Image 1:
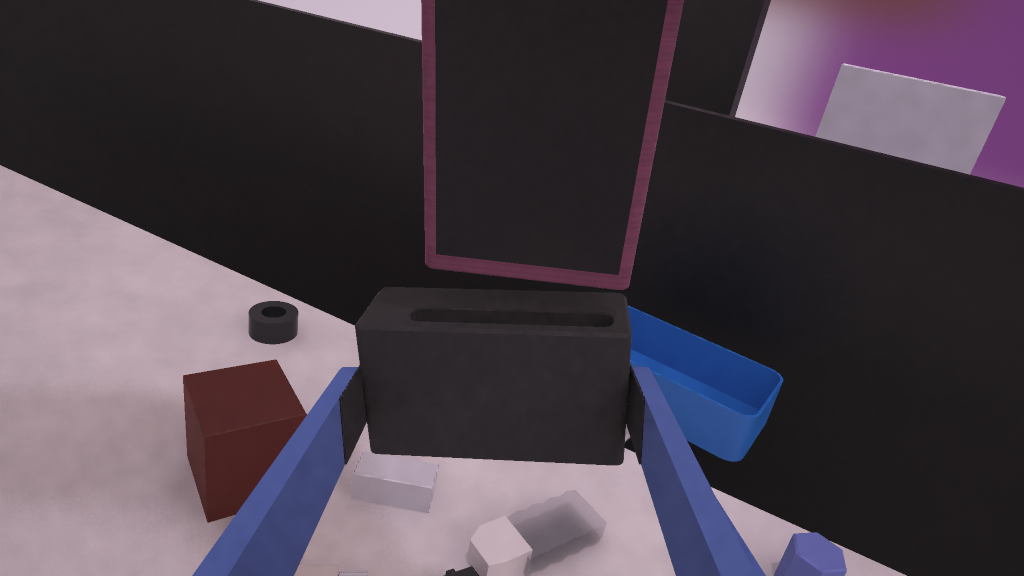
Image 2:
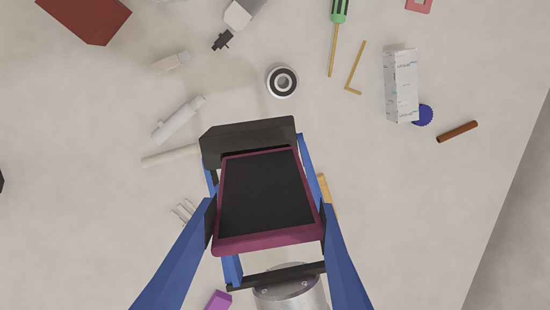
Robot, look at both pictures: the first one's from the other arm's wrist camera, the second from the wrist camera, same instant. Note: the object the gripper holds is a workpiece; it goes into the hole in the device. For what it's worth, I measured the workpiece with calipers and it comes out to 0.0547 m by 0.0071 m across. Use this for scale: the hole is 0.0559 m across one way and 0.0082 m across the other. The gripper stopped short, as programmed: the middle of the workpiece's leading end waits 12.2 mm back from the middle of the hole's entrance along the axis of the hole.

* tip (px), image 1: (526, 273)
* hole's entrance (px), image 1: (510, 316)
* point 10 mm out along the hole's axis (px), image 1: (510, 283)
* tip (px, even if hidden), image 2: (259, 155)
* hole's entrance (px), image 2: (255, 153)
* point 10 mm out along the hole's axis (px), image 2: (254, 157)
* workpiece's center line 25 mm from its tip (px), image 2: (261, 171)
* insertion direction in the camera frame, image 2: [0.02, -0.27, 0.96]
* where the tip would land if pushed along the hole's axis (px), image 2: (261, 151)
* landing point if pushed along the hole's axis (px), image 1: (527, 314)

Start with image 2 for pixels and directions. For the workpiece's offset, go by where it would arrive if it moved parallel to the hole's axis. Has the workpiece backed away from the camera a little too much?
No

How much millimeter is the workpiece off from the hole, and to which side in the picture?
3.3 mm to the right

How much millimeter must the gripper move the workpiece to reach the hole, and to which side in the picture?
3.3 mm to the left

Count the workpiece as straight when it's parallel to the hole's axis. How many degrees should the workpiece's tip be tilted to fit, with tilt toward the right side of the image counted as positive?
9°

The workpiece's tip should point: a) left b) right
b

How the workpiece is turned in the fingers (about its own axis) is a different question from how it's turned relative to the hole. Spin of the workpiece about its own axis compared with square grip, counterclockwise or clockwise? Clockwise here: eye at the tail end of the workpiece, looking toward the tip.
counterclockwise

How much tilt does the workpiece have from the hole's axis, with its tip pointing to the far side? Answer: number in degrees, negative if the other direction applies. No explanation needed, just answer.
-6

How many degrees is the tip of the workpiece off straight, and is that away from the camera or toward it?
6°, toward the camera
